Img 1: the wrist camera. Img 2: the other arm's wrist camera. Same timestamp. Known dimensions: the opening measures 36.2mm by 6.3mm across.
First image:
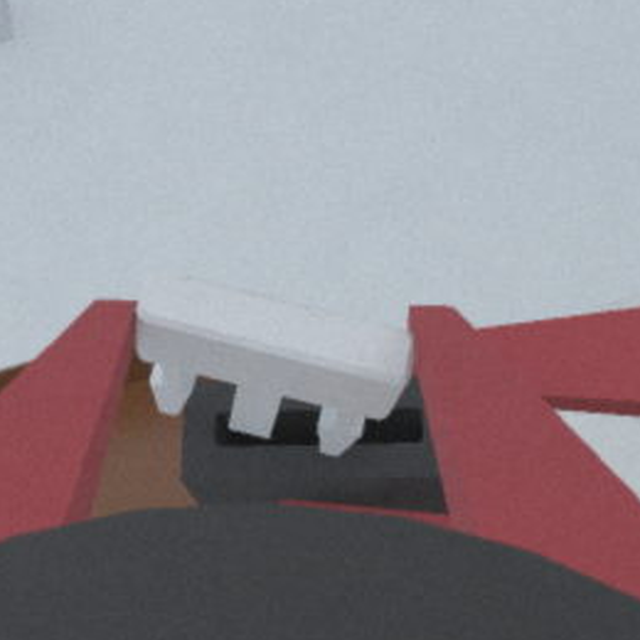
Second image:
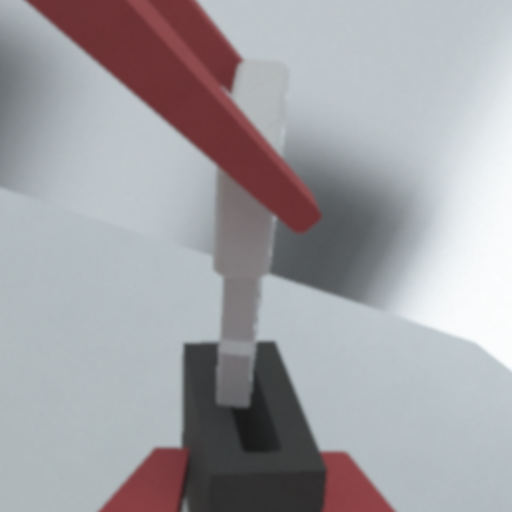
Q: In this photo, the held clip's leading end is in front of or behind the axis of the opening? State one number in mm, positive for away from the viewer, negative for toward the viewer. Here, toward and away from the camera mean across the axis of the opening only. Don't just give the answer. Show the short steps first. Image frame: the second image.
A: The second image: leading end at (240, 347), opening at (246, 398)
The first image: leading end at (251, 419), opening at (317, 427)
Let g be the gap along the axis, d the offset away from the second image's camera, and s the offset to the right in the second image
s ≈ -1.5 mm
In the second image it looks 9.0 mm out along the axis: 0.89 g + 0.46 d = 9.0
In the first image it looks -10.2 mm across the axis (right is positive): -0.89 d + 0.45 s = -10.2
Solving: g = 4.6 mm, d = 10.7 mm
Answer: 10.7

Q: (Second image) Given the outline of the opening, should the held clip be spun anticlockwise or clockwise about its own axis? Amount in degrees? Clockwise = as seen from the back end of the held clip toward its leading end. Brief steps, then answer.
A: Across its leading end, its midline runs from (225, 346) to (255, 349)
Matched to the opening, that would run from (225, 348) to (255, 347)
So it's rolled about 12° clockwise
Answer: Anticlockwise, 12 degrees

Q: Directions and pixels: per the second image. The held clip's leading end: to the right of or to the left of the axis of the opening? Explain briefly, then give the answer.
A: Leading end at (240, 347), opening at (246, 398)
Gap along the axis ≈ 4.6 mm
Pushed straight in, it lands at (239, 371)
Its miss has a component of 8.4 px to the left
Scale that way ≈ 5.71 px/mm
Offset = 8.4 / 5.71 = 1.5 mm
Answer: Left

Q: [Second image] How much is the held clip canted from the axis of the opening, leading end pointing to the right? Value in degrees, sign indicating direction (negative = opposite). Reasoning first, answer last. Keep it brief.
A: Leading end at (240, 347)
30 mm back along its center line: (250, 198)
If it were straight, that would be at (247, 181)
The difference has a component of 3.9 px to the right
At about 6.19 px/mm, that's 3.9 / 6.19 = 0.6 mm
Its back end leans asin(0.6 / 30) = 1° that way, so its leading end points to the left
Answer: -1

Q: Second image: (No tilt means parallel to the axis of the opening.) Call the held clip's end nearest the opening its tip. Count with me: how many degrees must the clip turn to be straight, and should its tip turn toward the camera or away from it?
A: 13 degrees, toward the camera.

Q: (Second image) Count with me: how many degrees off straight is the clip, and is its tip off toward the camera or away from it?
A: 13 degrees, away from the camera.

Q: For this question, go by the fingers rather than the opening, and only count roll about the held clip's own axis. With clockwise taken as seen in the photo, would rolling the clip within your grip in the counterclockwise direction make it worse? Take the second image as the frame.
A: No

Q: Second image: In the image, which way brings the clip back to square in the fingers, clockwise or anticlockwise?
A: anticlockwise
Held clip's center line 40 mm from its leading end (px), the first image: (273, 336)
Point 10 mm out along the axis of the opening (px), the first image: (311, 408)
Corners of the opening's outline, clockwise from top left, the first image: (215, 412), (422, 407), (424, 443), (214, 446)
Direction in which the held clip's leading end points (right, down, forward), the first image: [-0.05, 0.44, 0.90]
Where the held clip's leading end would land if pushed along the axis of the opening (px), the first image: (255, 427)
